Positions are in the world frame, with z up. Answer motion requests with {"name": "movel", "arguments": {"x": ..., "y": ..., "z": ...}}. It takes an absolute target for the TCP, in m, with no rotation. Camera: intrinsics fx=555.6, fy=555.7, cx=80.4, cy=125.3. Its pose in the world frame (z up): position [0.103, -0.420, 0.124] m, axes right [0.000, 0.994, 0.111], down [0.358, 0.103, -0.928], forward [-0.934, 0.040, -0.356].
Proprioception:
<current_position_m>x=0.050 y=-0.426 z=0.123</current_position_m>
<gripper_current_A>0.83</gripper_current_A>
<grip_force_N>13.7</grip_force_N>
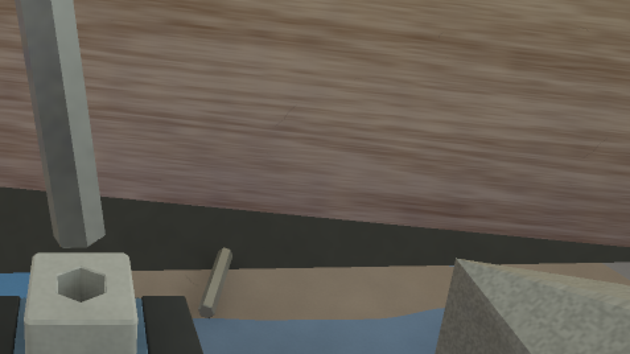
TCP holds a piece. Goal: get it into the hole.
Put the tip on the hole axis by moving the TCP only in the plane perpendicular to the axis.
{"name": "movel", "arguments": {"x": 0.047, "y": -0.426, "z": 0.123}}
